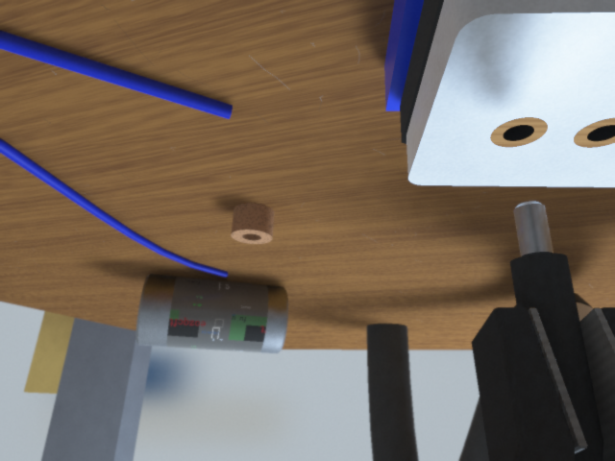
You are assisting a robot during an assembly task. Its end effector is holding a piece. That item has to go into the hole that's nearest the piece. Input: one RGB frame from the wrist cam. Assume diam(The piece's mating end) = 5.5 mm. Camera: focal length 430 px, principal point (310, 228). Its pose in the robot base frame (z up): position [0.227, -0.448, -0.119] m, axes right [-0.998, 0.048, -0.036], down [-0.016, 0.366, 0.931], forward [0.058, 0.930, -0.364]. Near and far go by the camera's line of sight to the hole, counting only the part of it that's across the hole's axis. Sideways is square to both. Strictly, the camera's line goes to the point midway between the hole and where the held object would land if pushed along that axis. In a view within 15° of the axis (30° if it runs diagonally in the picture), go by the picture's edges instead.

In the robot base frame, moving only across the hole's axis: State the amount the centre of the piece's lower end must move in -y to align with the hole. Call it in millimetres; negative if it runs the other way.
0.6
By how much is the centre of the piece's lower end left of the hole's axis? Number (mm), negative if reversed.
0.3
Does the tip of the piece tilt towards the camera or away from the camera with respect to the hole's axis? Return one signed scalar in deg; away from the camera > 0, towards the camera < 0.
-3
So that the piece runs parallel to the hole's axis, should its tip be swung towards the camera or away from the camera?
away
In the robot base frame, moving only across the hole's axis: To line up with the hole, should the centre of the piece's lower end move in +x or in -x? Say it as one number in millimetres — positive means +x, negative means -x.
-0.1
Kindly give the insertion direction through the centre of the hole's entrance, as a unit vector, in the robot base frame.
[0.00, 0.00, -1.00]
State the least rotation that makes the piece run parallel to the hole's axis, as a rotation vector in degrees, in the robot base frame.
[3, 2, 0]
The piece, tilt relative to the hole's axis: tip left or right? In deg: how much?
1 deg left
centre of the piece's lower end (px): (528, 204)
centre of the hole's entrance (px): (518, 133)
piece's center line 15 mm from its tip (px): (541, 281)
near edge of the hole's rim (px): (517, 125)
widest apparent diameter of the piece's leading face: 22 px
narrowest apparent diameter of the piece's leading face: 7 px
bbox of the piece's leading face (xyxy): [517, 201, 539, 208]
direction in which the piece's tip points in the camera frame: [0.00, -0.95, 0.32]
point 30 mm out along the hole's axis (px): (541, 273)
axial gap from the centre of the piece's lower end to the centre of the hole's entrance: 16.0 mm
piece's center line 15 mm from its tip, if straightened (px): (540, 280)
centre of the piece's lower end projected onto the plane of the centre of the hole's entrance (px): (516, 134)
